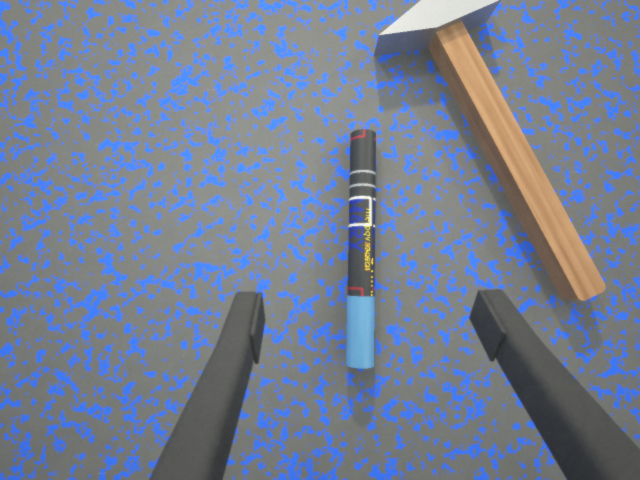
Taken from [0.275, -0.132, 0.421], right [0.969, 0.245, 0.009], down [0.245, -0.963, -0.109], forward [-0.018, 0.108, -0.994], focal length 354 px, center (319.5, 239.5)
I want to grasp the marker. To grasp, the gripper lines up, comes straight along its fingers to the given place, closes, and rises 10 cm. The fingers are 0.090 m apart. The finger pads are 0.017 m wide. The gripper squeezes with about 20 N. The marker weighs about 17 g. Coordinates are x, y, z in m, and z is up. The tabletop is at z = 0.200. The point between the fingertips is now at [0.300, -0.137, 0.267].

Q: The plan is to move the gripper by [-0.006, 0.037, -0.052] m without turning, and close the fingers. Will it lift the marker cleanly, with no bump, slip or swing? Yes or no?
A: Yes

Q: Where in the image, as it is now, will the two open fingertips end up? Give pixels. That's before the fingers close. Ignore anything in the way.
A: [283, 234] and [436, 233]

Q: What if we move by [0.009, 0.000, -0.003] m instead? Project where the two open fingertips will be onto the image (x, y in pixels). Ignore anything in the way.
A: [284, 310] and [489, 308]

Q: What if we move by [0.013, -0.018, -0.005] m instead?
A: [282, 353] and [488, 351]

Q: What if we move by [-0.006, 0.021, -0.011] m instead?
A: [266, 256] and [459, 255]

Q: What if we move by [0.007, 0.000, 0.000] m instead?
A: [278, 309] and [488, 307]

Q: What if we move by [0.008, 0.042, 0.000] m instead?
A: [306, 216] and [509, 214]

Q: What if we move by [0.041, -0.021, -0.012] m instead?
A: [342, 372] and [539, 370]

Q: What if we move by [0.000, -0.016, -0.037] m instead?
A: [266, 330] and [436, 329]

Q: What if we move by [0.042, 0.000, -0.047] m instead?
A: [349, 318] and [509, 316]
